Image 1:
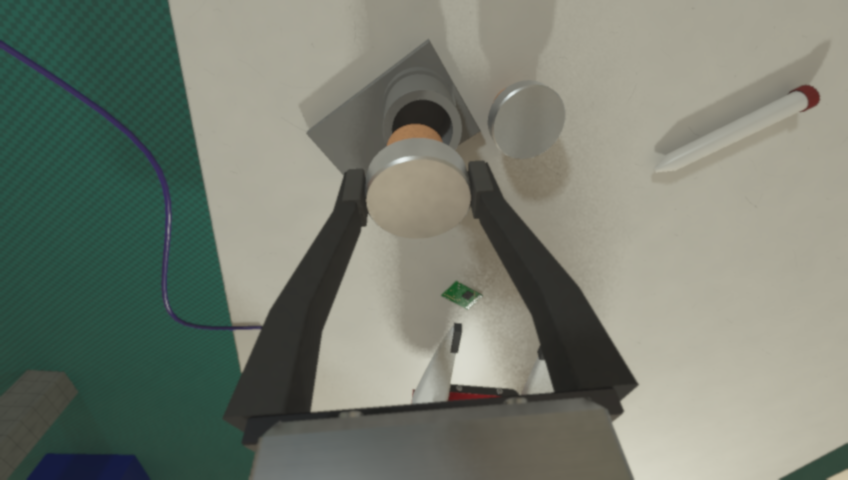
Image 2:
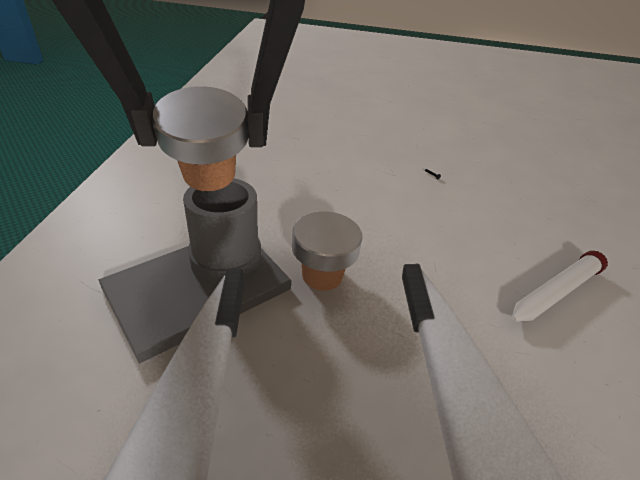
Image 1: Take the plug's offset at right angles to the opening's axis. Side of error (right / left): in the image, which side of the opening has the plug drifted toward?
Left
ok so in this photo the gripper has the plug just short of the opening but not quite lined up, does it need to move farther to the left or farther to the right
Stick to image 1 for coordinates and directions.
farther to the right
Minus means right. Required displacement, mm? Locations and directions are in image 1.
-5.0 mm
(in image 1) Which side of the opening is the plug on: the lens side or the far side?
the far side
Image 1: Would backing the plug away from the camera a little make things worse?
Yes
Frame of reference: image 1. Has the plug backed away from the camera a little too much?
Yes
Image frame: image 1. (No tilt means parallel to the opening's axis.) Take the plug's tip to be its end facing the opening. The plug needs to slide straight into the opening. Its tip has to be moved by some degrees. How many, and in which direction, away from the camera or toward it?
11.3 degrees, away from the camera.
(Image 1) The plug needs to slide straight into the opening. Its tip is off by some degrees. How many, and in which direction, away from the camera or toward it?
11.3 degrees, toward the camera.
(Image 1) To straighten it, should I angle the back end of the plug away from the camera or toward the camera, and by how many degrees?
Toward the camera, 11.3 degrees
